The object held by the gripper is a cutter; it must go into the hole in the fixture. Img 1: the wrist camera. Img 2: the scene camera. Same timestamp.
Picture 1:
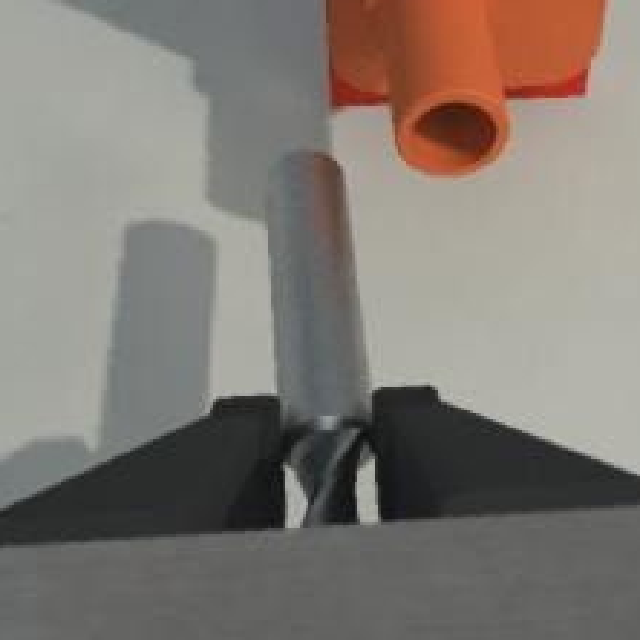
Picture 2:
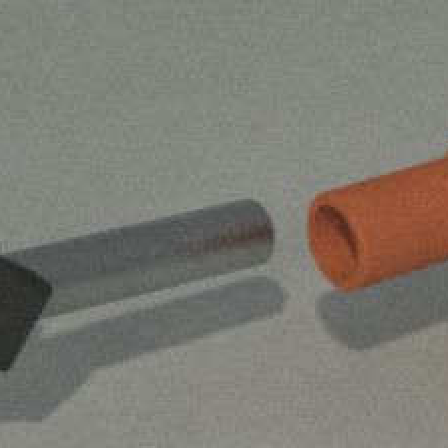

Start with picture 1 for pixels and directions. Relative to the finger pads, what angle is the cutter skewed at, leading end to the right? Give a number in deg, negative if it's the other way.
-2

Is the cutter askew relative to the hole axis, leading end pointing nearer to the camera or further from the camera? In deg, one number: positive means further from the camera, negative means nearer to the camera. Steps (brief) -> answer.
If it were straight, the cutter would be seen about 43° from end-on
It's seen about 39° from end-on
Its rear end leans 43 - 39 = 4° nearer to the camera, so its leading end points further from the camera
=> +4

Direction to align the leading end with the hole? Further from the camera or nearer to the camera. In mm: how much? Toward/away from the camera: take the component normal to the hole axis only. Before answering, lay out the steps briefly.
Picture 1: leading end at (304,176), hole at (453,136)
Picture 2: leading end at (260,230), hole at (334,242)
Let g be the gap along the axis, d the offset away from picture 1's camera, and s the offset to the right in picture 1
s ≈ -19.7 mm
In picture 1 it looks 1.7 mm out along the axis: 0.67 g + 0.74 d + 0.07 s = 1.7
In picture 2 it looks -5.2 mm across the axis (down is positive): 0.9 d + 0.43 s = -5.2
Solving: g = 0.6 mm, d = 3.6 mm
=> 3.6 mm nearer

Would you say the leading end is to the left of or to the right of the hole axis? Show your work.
Leading end at (304,176), hole at (453,136)
Gap along the axis ≈ 0.4 mm
Pushed straight in, it lands at (304,174)
Its miss has a component of 151.8 px to the left
Scale that way ≈ 7.7 px/mm
Offset = 151.8 / 7.7 = 19.7 mm
=> left

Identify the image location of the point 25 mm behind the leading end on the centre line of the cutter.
(316,311)

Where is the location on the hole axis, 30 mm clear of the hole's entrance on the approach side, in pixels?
(483,312)

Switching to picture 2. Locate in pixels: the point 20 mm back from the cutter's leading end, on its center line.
(147,257)

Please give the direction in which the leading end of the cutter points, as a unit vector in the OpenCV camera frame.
[0.81, -0.19, 0.55]

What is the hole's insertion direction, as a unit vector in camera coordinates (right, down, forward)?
[0.83, -0.24, 0.50]

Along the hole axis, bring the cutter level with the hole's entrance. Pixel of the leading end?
(262,229)

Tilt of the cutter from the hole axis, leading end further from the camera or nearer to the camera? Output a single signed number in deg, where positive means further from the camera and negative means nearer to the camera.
+3
